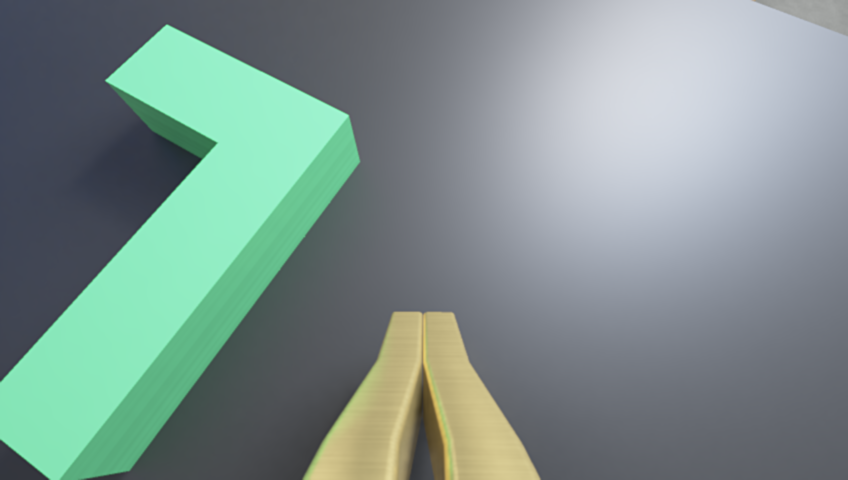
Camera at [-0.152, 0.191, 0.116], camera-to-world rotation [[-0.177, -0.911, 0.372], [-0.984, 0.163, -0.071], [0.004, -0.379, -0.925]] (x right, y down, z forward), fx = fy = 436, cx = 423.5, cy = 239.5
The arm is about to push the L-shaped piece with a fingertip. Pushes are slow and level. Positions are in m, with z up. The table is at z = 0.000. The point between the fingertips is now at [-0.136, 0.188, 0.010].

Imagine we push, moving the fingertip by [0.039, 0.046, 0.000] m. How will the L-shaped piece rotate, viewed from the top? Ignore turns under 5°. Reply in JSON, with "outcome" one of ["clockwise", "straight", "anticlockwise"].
{"outcome": "straight"}
